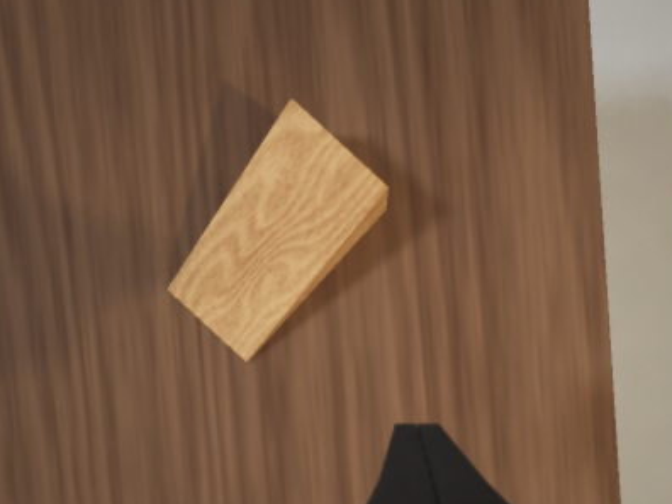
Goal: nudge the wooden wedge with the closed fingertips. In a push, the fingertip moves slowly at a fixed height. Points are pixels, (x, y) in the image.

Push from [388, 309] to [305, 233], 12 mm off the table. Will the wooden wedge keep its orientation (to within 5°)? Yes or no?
Yes
